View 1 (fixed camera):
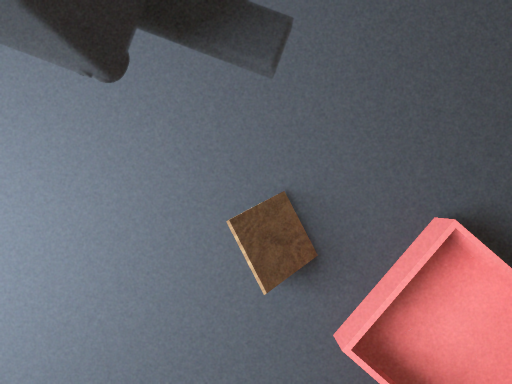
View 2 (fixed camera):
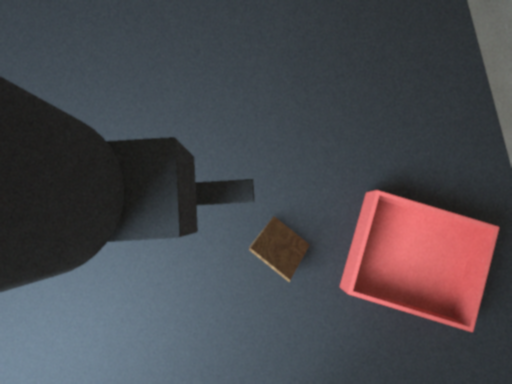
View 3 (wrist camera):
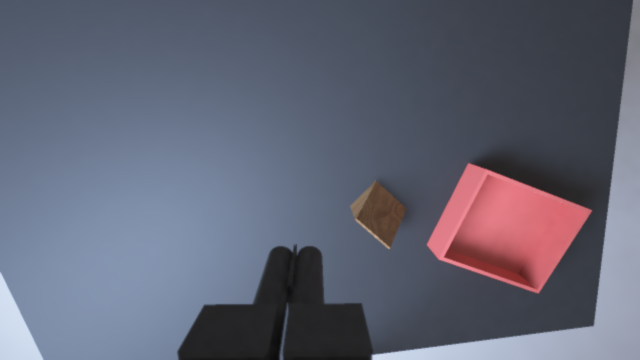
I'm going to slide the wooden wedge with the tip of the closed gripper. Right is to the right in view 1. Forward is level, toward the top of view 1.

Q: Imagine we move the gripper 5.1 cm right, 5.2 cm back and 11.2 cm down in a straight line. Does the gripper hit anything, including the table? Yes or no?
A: No
